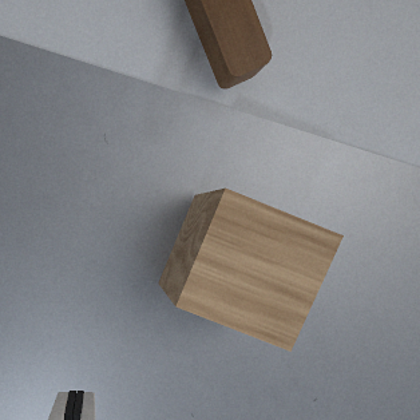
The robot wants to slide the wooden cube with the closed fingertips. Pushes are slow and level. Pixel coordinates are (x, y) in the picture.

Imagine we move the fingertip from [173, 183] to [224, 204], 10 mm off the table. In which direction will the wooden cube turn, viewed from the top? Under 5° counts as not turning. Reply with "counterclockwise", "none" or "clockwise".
clockwise
